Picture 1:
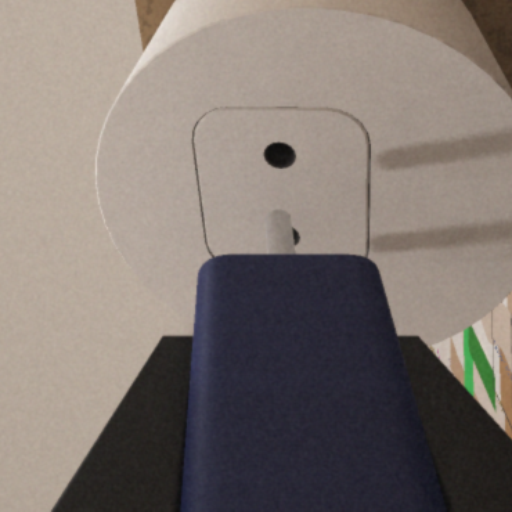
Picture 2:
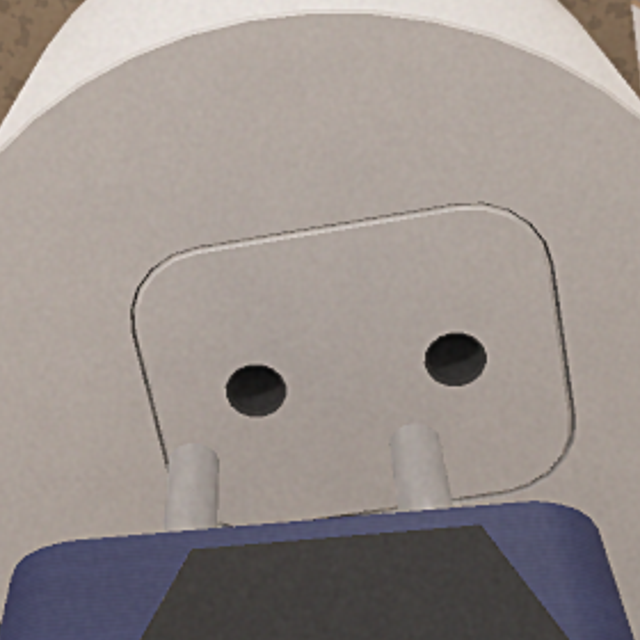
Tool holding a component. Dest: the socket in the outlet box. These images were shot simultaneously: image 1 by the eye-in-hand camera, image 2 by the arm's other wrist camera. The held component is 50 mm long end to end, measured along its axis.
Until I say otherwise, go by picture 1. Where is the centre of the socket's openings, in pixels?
[282, 197]
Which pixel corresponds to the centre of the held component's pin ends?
[276, 260]
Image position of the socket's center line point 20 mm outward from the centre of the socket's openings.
[273, 286]
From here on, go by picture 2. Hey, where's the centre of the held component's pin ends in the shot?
[303, 448]
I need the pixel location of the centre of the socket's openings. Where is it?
[355, 375]
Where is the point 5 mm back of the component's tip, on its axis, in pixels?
[306, 495]
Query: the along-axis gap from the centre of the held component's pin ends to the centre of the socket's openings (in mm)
10.1 mm
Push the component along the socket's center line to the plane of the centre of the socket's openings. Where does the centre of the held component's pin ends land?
[301, 378]
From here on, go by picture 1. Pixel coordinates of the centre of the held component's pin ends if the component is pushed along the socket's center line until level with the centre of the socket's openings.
[280, 218]
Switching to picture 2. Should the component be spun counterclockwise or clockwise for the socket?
Counterclockwise
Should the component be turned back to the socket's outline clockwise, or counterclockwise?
counterclockwise
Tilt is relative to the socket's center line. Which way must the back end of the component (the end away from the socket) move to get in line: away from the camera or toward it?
Toward it
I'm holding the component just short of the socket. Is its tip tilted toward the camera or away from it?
Toward the camera.
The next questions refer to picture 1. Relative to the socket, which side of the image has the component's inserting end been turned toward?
Left
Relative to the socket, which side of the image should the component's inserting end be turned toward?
Right
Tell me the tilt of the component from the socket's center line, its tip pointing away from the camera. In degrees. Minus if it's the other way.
1
